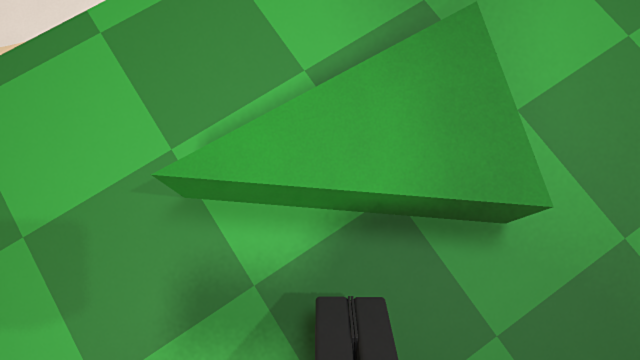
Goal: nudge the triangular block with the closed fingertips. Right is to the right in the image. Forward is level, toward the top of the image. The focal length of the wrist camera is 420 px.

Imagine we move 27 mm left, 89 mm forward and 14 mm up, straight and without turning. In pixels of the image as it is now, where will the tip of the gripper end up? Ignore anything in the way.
(262, 24)

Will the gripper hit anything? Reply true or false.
true
